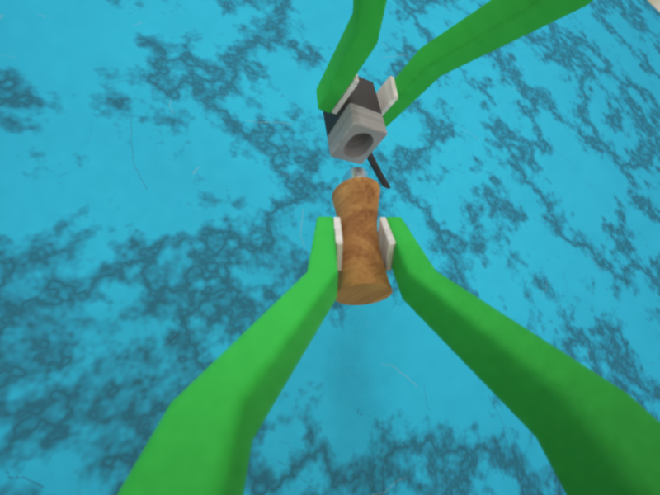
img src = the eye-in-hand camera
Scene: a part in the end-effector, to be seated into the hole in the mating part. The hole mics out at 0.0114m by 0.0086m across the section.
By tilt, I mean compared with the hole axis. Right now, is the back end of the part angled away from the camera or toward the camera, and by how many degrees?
Toward the camera, 6 degrees
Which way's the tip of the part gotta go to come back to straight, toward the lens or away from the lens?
Toward
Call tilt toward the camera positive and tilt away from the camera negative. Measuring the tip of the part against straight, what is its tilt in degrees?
-6°
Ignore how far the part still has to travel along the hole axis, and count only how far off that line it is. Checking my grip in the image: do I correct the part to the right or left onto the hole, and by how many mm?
Right, 3.3 mm
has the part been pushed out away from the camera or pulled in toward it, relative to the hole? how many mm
pushed out away from the camera, 3.5 mm
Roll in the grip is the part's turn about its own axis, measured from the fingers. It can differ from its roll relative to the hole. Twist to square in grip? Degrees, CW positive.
-26°
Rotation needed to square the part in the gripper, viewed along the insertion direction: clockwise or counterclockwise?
Counterclockwise
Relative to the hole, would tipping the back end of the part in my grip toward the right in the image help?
Yes
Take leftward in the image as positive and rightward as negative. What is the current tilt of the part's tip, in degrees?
-6°
